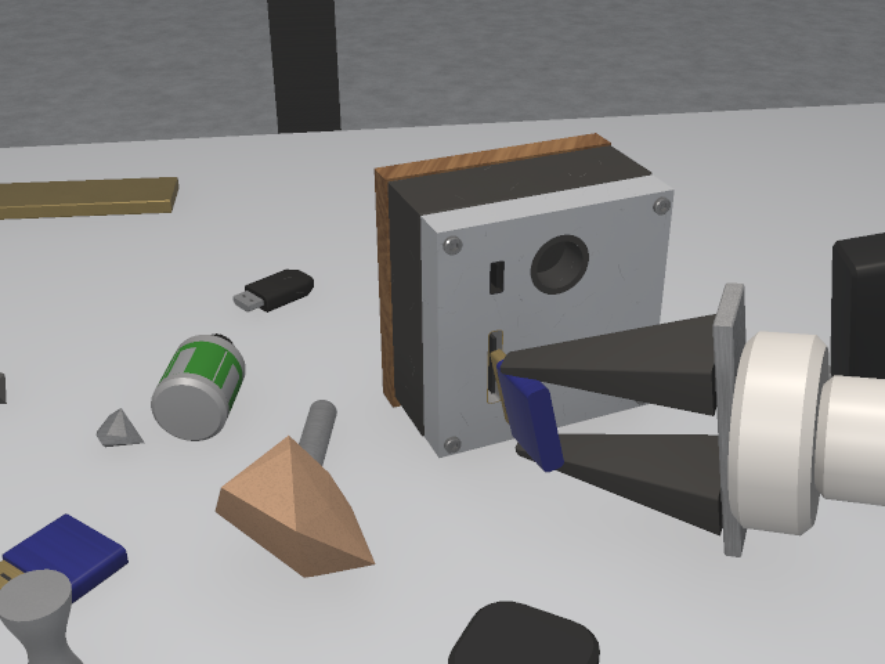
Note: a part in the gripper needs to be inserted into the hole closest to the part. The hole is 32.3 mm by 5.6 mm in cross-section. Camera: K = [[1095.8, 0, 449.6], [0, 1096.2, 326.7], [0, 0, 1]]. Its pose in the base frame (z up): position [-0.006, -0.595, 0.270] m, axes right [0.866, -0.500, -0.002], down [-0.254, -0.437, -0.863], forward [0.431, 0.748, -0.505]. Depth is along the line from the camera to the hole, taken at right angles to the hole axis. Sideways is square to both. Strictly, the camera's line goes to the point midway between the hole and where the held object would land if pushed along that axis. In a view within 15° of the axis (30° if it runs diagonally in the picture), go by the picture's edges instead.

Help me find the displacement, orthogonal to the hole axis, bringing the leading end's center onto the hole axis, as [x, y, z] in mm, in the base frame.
[2.2, -0.3, 0.5]
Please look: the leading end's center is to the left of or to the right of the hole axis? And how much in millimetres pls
Left, 2.1 mm
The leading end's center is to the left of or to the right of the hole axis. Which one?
Left
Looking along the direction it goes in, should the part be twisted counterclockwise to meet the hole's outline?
No.
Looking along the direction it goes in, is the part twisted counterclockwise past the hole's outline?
Yes.
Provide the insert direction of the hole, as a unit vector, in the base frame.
[0.12, 0.99, 0.00]
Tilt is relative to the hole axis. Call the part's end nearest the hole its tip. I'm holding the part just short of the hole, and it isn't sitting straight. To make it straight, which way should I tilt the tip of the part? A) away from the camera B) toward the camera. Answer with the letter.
B
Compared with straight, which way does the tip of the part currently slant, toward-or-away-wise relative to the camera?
Away from the camera
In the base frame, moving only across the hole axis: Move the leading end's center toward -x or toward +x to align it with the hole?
+x
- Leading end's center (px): [503, 385]
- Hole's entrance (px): [494, 367]
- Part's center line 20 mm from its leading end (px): [525, 409]
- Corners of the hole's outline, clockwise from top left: [489, 332], [502, 329], [500, 400], [487, 403]
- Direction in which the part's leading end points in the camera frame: [-0.36, -0.38, 0.85]
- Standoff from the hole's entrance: 12.2 mm
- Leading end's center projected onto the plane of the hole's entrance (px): [489, 369]
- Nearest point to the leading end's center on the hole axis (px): [508, 383]
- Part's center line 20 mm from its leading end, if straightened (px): [527, 413]
